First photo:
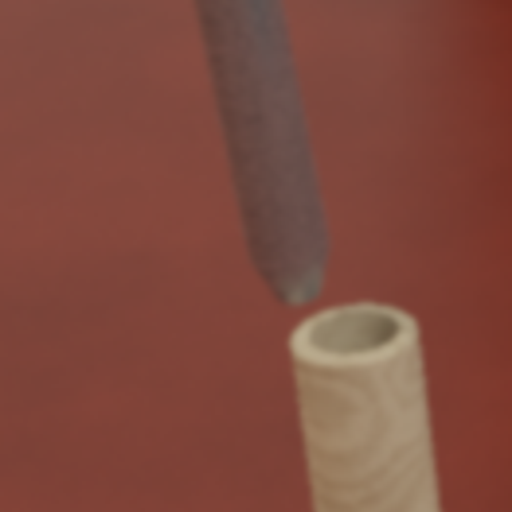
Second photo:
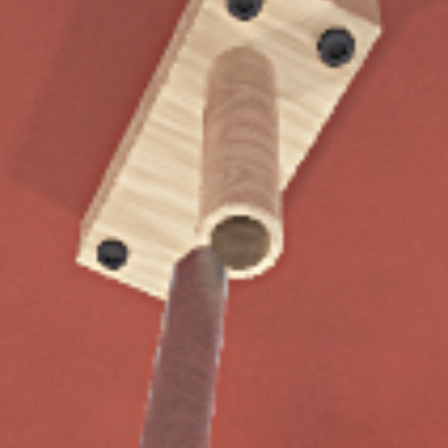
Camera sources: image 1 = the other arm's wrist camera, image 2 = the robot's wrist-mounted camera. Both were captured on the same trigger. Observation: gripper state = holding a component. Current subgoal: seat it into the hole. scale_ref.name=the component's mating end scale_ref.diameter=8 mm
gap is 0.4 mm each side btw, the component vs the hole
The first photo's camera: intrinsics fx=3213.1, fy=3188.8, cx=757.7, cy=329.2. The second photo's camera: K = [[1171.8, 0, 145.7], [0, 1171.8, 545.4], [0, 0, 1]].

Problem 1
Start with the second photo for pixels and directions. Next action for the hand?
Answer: Tilt the component's back end 4 deg right, pivoting on its leading end. Shift the component 5.1 mm right. Then guide it straight in.
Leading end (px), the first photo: [298, 294]
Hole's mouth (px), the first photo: [354, 332]
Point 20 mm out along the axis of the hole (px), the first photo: [329, 146]
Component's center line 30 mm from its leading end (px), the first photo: [239, 8]
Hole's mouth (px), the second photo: [239, 243]
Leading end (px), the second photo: [203, 258]
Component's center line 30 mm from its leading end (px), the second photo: [181, 395]
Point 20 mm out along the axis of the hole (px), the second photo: [238, 328]
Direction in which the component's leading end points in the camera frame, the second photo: [0.12, -0.72, 0.68]
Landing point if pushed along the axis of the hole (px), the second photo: [203, 242]
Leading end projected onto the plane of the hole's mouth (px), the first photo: [303, 330]

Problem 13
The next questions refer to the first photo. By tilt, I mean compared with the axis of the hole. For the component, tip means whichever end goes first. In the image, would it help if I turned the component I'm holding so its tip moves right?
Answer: No

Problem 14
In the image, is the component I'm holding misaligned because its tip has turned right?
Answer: Yes

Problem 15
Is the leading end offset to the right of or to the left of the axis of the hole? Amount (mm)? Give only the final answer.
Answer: Left, 4.8 mm

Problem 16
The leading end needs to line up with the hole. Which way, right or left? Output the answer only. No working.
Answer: Right
